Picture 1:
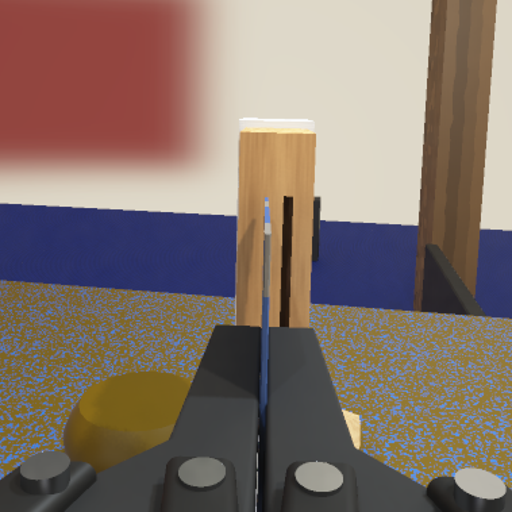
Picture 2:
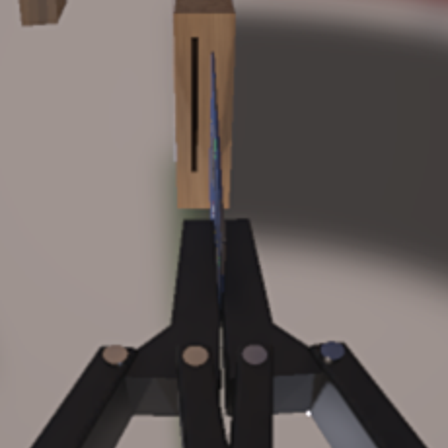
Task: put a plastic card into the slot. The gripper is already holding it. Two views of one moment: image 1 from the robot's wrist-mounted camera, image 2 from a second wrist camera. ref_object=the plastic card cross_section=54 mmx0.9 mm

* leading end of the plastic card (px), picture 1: (263,293)
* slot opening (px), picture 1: (285,291)
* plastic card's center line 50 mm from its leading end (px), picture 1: (263,350)
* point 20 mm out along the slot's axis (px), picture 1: (287,315)
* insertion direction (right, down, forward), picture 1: [0.03, -0.12, 0.99]
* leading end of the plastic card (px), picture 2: (211,119)
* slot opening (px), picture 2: (194,109)
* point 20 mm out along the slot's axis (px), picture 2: (194,135)
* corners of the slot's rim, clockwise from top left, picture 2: (190,37), (198,37), (198,172), (190,172)
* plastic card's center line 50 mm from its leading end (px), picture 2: (215,215)
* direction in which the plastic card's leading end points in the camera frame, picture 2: [0.01, -0.54, 0.84]
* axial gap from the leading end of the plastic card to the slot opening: 0.0058 m
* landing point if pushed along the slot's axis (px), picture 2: (211,112)
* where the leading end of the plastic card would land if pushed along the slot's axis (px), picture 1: (264,286)
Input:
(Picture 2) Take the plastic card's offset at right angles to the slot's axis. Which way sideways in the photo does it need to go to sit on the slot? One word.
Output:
left
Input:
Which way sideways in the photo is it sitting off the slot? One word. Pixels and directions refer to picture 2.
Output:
right
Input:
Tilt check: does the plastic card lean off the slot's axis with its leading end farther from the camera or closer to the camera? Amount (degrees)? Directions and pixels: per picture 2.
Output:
closer, 6°
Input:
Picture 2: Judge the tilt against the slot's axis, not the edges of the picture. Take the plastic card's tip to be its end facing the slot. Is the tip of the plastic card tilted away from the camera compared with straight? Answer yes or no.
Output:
no
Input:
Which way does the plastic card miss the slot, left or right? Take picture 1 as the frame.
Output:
left
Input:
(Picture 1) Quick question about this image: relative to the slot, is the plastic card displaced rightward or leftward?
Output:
It's displaced leftward.
